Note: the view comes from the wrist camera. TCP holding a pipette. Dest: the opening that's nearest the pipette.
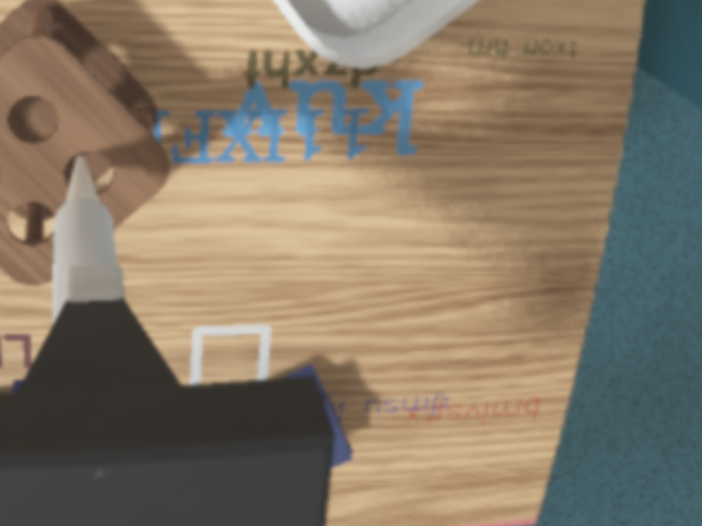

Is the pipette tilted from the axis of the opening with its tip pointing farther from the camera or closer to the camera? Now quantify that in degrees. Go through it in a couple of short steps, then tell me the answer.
If it were straight, the pipette would be seen about 22° from end-on
It's seen about 21° from end-on
Its rear end leans 22 - 21 = 1° closer to the camera, so its tip points farther from the camera
=> Farther, 1 deg
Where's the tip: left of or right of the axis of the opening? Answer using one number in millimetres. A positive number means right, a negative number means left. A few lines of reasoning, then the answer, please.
Tip at (80, 159), opening at (88, 174)
Gap along the axis ≈ 0.2 mm
Pushed straight in, it lands at (80, 159)
Its miss has a component of 7.8 px left
Scale that way ≈ 4.32 px/mm
Offset = 7.8 / 4.32 = 1.8 mm
=> -1.8
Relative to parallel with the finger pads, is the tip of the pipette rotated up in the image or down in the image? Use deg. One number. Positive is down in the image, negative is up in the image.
2
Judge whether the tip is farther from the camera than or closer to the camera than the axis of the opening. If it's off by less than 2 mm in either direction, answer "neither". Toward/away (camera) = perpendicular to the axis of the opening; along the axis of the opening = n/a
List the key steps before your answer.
Tip at (80, 159), opening at (88, 174)
Gap along the axis ≈ 0.2 mm
Pushed straight in, it lands at (80, 159)
Its miss has a component of 15.7 px closer to the camera
Scale that way ≈ 3.98 px/mm
Offset = 15.7 / 3.98 = 3.9 mm
=> Closer
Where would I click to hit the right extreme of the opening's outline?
(113, 173)
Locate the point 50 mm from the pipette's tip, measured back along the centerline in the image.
(84, 253)
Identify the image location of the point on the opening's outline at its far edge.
(89, 197)
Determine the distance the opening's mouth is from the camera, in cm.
25.1 cm
